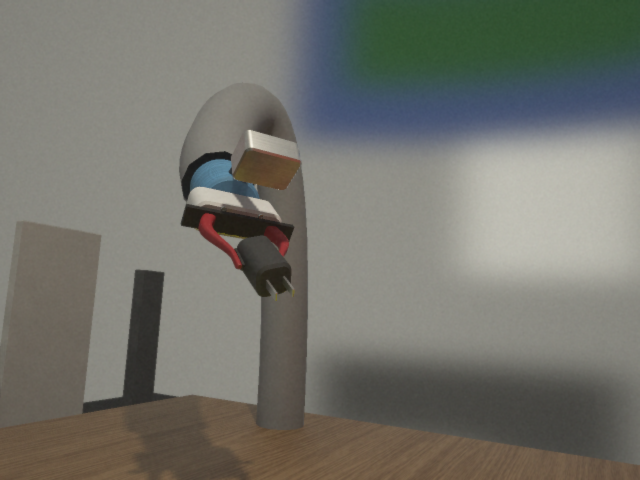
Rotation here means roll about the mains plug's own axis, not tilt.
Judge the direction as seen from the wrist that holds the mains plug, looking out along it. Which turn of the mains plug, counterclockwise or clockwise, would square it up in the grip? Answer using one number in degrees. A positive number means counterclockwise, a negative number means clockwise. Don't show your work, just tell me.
18
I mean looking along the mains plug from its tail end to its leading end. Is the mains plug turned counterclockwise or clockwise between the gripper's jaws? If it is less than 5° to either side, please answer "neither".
clockwise
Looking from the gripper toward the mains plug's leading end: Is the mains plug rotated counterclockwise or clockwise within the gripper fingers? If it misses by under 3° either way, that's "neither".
clockwise
